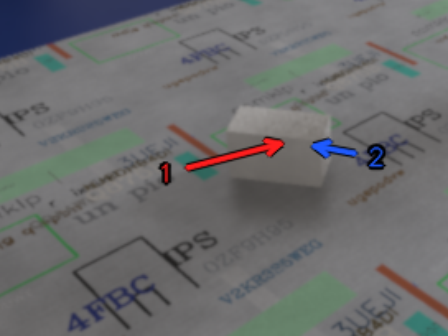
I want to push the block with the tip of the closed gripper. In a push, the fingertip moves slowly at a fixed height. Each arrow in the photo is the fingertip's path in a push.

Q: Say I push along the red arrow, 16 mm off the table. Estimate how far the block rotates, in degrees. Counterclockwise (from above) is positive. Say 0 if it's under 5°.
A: -20
